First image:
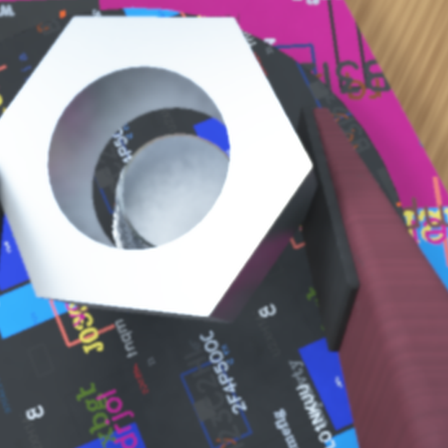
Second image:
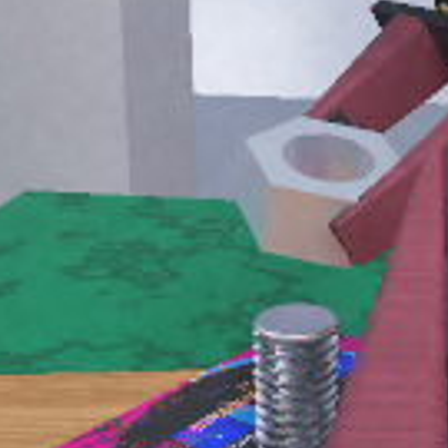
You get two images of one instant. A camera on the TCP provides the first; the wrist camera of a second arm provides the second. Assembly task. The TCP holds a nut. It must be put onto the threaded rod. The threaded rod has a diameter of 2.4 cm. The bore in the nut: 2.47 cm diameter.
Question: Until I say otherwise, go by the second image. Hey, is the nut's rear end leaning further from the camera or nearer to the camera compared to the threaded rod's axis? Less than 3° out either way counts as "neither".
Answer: nearer
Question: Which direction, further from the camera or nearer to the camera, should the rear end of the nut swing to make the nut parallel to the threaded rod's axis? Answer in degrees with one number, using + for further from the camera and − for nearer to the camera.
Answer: 15
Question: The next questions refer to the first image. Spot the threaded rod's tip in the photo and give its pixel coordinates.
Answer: (181, 193)
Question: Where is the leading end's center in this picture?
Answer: (170, 185)
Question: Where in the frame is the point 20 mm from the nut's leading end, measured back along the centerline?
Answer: (137, 156)
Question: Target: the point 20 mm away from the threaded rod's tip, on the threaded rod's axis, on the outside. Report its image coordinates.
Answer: (193, 169)
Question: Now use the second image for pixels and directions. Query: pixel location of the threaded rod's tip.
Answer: (295, 319)
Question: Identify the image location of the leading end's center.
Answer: (317, 221)
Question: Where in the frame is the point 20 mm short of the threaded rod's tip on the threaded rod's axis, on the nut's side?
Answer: (294, 251)
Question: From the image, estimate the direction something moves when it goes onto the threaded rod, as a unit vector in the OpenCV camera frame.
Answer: [-0.03, 0.96, 0.26]
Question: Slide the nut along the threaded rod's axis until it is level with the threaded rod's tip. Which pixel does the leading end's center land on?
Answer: (318, 321)
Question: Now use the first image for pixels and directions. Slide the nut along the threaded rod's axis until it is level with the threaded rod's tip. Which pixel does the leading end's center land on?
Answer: (157, 218)
